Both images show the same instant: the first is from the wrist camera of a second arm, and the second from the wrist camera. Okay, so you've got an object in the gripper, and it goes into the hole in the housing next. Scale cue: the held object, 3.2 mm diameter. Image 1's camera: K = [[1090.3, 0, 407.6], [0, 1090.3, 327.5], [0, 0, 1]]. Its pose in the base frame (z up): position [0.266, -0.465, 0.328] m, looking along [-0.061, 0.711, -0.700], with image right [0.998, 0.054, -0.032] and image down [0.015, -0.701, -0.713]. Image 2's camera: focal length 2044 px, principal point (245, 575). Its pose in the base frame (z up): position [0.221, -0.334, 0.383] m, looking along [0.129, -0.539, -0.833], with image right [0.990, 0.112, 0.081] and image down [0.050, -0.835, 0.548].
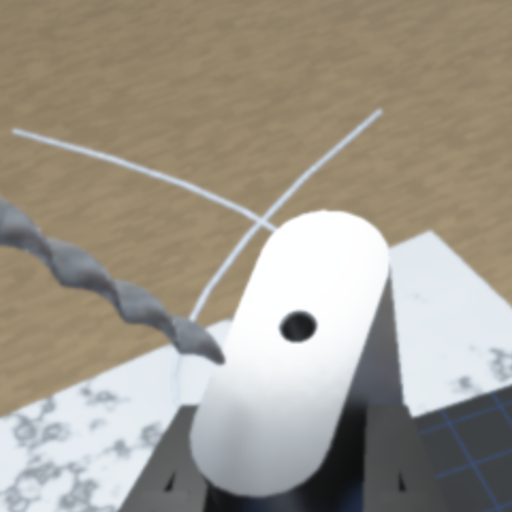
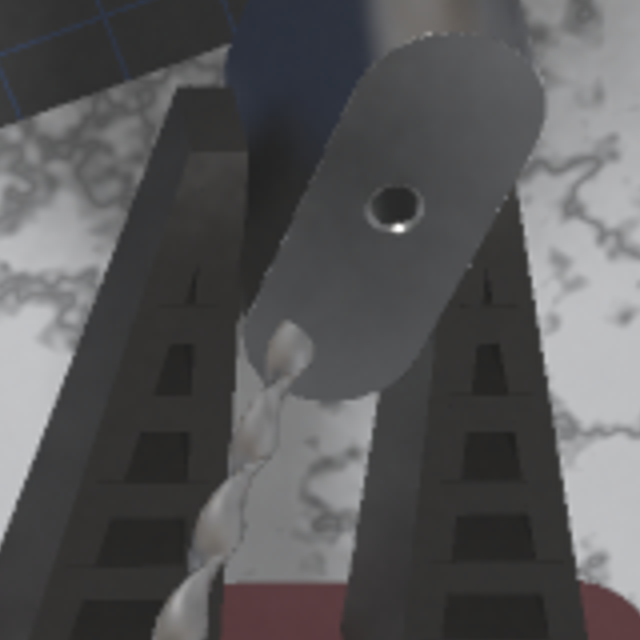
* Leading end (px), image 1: (214, 354)
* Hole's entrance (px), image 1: (298, 326)
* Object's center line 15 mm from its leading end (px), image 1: (116, 294)
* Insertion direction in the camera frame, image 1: [0.04, 0.52, 0.85]
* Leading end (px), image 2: (297, 335)
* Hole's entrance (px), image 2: (395, 209)
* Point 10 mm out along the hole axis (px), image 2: (410, 301)
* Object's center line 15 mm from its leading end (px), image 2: (232, 499)
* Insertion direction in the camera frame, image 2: [-0.05, -0.73, 0.68]
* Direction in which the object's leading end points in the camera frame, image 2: [0.30, -0.78, 0.55]
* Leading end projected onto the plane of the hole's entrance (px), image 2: (291, 280)
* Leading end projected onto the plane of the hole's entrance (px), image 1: (226, 385)

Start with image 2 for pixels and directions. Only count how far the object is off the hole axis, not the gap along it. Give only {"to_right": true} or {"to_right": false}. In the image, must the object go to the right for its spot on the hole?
{"to_right": true}

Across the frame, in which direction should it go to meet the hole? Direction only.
right

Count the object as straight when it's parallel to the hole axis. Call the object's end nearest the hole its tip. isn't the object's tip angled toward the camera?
yes

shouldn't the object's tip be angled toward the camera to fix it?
no

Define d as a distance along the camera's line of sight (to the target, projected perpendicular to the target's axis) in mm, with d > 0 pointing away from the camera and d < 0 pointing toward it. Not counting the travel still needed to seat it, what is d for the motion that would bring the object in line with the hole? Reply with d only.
-5.0

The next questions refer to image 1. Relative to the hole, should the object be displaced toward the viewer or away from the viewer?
Away from the viewer

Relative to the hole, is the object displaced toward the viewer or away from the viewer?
Toward the viewer

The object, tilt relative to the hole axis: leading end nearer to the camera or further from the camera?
Further

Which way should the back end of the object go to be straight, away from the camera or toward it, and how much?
Away from the camera, 3 degrees.
